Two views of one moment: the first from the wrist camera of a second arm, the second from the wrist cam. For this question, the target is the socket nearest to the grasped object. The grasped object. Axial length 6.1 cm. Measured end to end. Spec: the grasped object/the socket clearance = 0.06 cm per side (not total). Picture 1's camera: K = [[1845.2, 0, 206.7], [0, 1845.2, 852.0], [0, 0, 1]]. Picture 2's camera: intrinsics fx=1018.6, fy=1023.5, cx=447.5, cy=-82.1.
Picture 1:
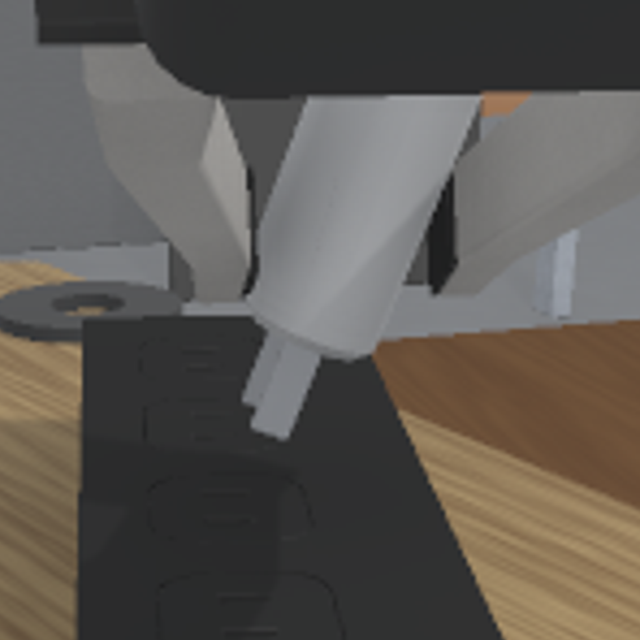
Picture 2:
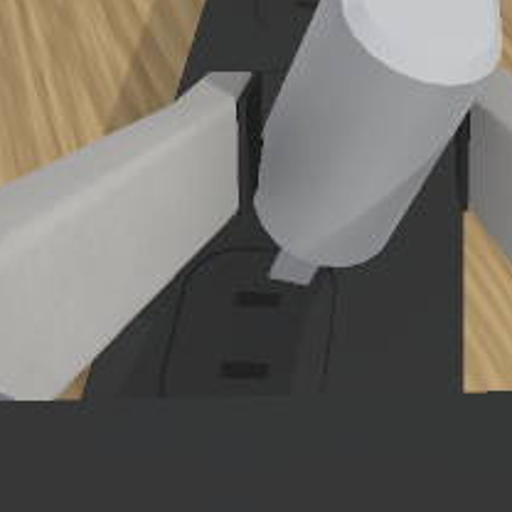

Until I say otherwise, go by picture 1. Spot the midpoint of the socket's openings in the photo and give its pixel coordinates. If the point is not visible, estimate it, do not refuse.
(228, 507)
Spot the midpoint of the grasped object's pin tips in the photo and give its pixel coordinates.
(263, 420)
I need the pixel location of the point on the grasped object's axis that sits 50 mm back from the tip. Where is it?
(384, 117)
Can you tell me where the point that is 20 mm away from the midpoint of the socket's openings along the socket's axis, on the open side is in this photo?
(228, 385)
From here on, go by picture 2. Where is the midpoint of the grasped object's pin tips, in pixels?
(292, 243)
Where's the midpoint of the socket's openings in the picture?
(251, 332)
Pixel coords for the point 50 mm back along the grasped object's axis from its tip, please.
(399, 40)
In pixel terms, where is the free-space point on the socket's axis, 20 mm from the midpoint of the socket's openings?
(239, 257)
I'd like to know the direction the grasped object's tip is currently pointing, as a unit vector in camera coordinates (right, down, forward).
[-0.38, 0.73, 0.56]
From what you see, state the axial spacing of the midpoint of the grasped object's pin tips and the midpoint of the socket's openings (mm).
12 mm
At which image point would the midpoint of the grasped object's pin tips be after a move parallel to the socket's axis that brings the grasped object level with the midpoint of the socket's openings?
(296, 286)
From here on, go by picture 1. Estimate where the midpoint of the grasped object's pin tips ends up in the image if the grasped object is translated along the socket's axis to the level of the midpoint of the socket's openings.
(262, 488)
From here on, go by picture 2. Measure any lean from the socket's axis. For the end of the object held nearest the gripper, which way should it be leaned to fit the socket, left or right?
left
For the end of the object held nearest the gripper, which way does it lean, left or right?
right
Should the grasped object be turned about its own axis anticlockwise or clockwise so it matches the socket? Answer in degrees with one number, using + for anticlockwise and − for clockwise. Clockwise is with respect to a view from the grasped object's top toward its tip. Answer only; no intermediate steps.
-3
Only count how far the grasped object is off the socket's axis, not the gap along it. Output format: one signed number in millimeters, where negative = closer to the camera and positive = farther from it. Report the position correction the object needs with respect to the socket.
-7
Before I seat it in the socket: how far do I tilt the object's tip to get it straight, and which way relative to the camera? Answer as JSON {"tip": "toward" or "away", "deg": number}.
{"tip": "toward", "deg": 7}
